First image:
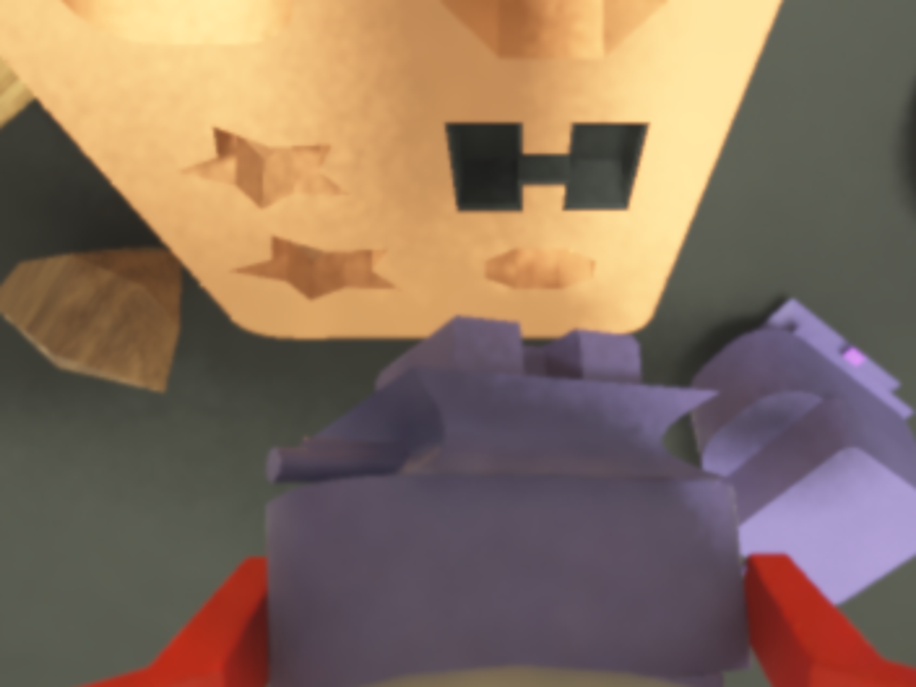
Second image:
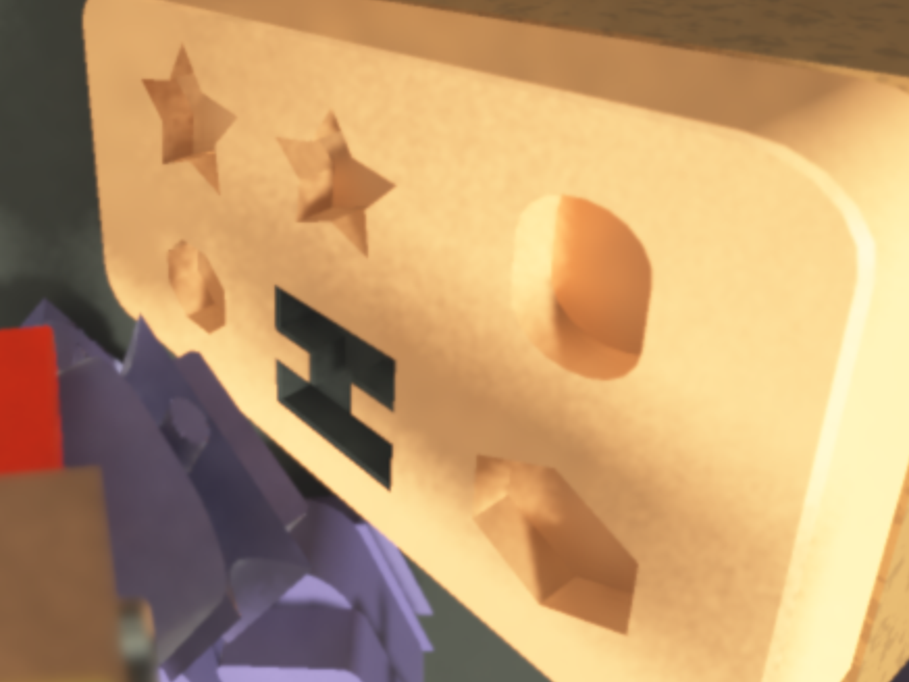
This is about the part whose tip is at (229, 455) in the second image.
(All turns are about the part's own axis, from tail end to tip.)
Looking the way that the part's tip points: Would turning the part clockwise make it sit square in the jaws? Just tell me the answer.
No
